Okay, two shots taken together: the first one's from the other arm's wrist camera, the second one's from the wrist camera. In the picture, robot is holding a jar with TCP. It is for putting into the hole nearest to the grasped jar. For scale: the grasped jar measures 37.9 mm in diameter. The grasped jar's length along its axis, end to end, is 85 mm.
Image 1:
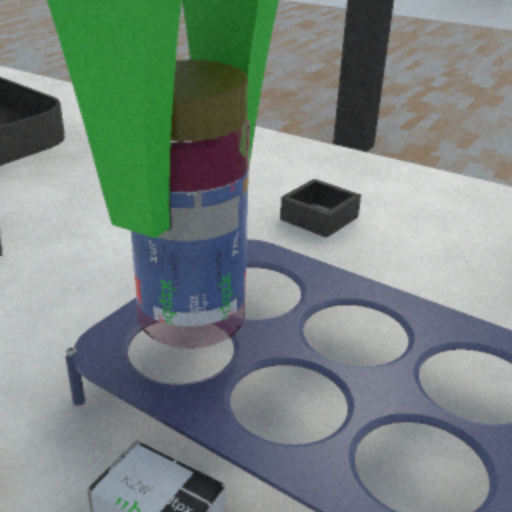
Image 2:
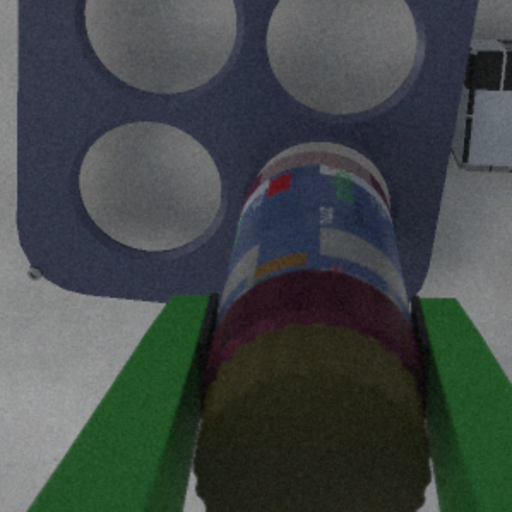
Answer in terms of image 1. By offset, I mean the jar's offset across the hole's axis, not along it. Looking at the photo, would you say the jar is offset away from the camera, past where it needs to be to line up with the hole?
No
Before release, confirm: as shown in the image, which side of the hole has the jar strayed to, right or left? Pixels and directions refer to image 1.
Right
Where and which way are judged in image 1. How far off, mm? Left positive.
-4.2 mm
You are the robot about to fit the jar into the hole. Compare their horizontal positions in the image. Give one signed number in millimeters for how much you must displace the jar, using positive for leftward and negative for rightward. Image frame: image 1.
+4.2 mm
